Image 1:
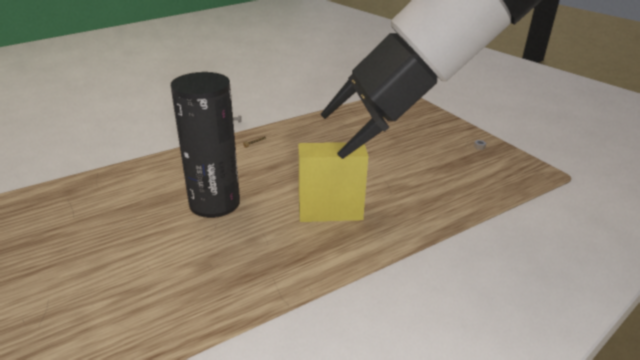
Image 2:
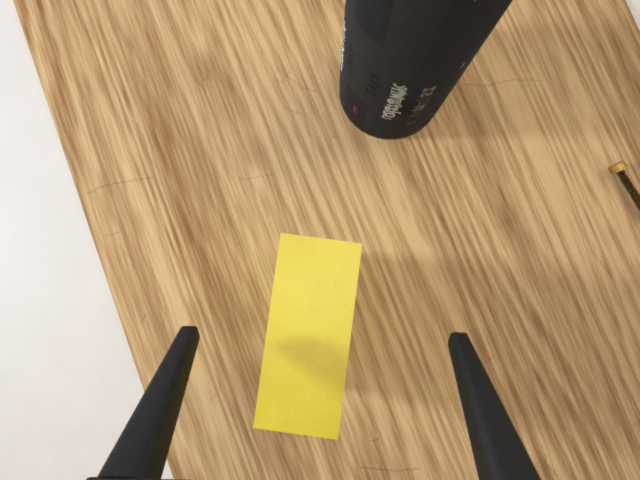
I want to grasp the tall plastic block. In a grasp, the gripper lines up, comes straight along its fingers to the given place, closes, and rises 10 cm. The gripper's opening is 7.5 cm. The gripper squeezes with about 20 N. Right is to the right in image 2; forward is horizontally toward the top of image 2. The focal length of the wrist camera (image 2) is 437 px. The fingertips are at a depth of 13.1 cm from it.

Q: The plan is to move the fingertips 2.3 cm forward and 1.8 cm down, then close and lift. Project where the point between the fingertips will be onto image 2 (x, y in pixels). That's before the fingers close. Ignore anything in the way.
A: (324, 261)

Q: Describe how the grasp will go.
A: It's held firmly, and lifts cleanly.

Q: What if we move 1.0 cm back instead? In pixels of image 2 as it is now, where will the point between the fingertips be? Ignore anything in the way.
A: (323, 368)
